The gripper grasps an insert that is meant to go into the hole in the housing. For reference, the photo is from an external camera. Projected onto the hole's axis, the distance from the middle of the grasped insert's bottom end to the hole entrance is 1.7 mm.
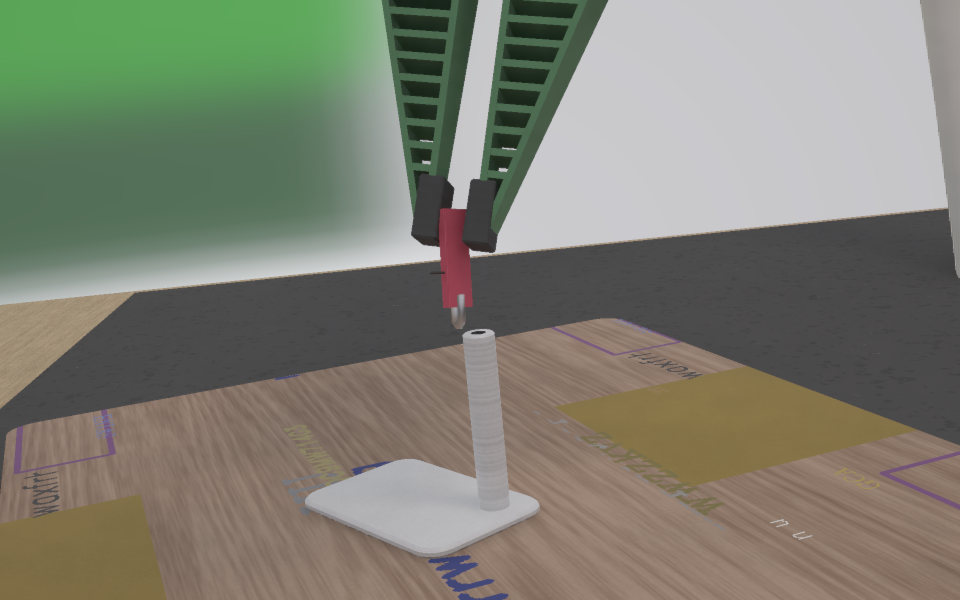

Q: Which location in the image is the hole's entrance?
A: (478, 332)
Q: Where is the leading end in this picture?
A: (459, 328)
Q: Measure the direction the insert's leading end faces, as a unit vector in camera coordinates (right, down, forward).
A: [0.06, 1.00, -0.03]
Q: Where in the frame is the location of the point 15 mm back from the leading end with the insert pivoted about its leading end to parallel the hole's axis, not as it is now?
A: (453, 268)
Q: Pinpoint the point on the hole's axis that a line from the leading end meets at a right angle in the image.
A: (477, 326)
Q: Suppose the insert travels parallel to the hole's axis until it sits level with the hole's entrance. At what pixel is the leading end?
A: (459, 335)
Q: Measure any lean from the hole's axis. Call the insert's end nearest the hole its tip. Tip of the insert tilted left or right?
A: Left
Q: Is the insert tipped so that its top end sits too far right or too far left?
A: right
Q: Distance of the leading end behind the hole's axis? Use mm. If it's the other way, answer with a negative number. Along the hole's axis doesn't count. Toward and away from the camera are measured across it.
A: -1.0
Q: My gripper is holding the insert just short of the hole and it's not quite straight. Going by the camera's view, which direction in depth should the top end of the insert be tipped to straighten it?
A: Toward the camera
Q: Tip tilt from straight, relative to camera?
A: 13.3° toward the camera.
